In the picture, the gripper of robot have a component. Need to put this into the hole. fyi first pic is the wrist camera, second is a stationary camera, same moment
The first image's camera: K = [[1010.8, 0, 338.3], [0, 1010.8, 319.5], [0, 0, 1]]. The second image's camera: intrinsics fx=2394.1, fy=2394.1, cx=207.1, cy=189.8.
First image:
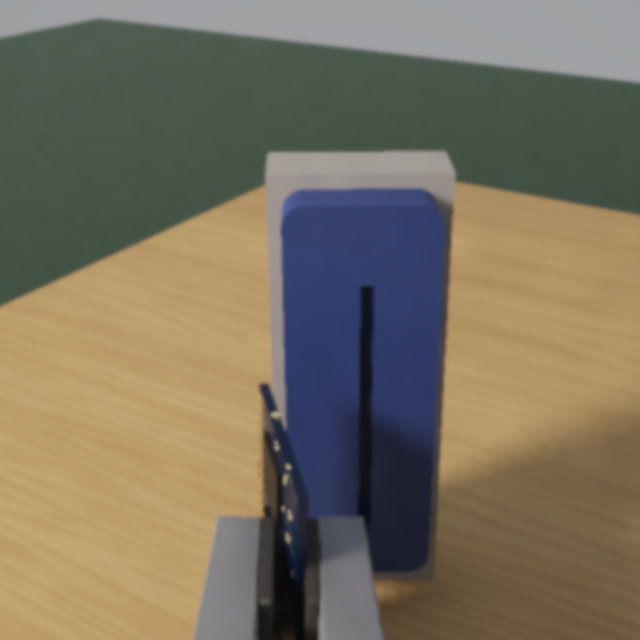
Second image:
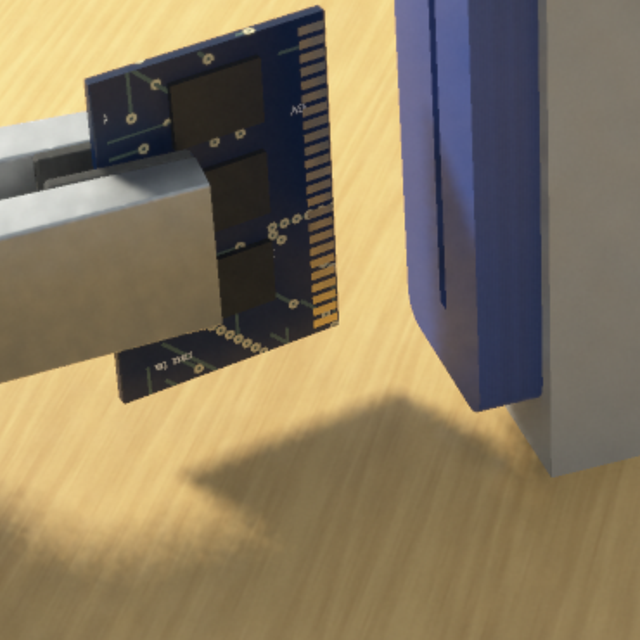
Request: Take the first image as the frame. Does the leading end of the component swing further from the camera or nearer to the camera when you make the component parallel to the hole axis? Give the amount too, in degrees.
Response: 0°
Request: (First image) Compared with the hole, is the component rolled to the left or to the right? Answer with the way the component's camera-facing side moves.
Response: right
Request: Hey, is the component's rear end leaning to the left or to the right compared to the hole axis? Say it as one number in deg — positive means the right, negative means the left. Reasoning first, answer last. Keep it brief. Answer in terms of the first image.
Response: Leading end at (263, 506)
30 mm back along its center line: (296, 623)
If it were straight, that would be at (256, 628)
The difference has a component of 39.9 px to the right
At about 6.72 px/mm, that's 39.9 / 6.72 = 5.9 mm
Its rear end leans asin(5.9 / 30) = 11° that way, so its leading end points to the left
Answer: 11
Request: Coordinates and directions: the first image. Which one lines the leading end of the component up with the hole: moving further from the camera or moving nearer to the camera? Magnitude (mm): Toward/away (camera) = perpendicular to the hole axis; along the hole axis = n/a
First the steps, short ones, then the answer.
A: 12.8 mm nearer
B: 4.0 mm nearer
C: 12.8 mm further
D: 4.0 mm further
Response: The first image: leading end at (263, 506), hole at (365, 415)
The second image: leading end at (330, 170), hole at (436, 139)
Let g be the gap along the axis, d the offset away from the first image's camera, and s the offset to the right in the first image
s ≈ -18.3 mm
In the first image it looks 13.9 mm out along the axis: 0.52 g + 0.85 d + 0.08 s = 13.9
In the second image it looks 14.6 mm out along the axis: 0.96 g + 0.15 d - 0.24 s = 14.6
Solving: g = 8.6 mm, d = 12.8 mm
Answer: A
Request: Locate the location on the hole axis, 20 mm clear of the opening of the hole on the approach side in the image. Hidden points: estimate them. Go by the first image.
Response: (372, 480)
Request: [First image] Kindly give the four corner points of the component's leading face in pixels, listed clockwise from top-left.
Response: (258, 385), (268, 385), (268, 614), (259, 615)
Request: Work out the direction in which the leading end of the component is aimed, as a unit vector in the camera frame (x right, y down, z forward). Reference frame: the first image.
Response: [-0.23, -0.42, 0.88]
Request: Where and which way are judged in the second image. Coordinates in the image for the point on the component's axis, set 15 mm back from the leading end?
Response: (229, 205)
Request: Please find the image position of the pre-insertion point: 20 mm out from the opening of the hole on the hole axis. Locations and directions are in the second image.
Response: (282, 173)
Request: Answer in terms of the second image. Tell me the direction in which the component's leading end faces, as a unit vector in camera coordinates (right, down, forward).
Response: [0.89, -0.30, 0.35]
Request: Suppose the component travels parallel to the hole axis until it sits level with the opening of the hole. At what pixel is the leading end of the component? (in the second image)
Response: (392, 157)
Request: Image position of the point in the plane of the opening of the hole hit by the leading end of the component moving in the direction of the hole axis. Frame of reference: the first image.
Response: (265, 478)
